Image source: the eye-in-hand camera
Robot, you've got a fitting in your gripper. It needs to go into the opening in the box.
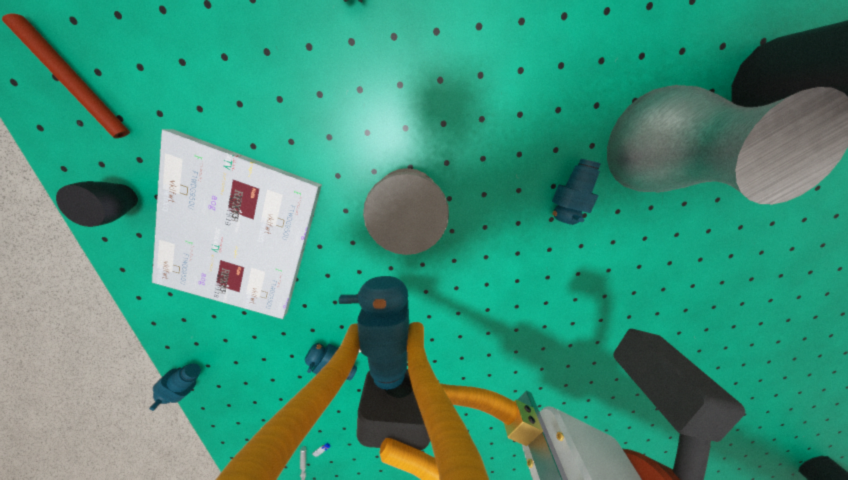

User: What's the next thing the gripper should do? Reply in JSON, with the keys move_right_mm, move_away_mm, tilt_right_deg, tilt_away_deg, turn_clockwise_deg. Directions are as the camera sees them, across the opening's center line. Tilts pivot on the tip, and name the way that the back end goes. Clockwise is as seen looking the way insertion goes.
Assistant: {"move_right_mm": 5.4, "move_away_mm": 0.3, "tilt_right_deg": 8, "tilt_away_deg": -6, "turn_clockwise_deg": 0}
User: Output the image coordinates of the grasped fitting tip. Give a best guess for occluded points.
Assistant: (389, 378)
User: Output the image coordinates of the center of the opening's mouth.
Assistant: (398, 384)
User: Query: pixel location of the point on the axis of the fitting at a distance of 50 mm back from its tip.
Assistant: (383, 290)
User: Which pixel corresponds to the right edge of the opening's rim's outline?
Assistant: (413, 385)
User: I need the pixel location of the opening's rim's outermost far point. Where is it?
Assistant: (399, 372)
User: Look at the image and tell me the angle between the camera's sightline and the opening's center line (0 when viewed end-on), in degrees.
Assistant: 42°
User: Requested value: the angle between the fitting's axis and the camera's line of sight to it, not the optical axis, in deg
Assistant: 50°
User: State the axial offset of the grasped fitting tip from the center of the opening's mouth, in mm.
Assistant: 4 mm
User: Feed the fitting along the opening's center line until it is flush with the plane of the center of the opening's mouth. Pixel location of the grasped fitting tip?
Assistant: (388, 384)
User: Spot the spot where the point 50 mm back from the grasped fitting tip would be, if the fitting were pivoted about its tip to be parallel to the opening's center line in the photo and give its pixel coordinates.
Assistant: (397, 296)
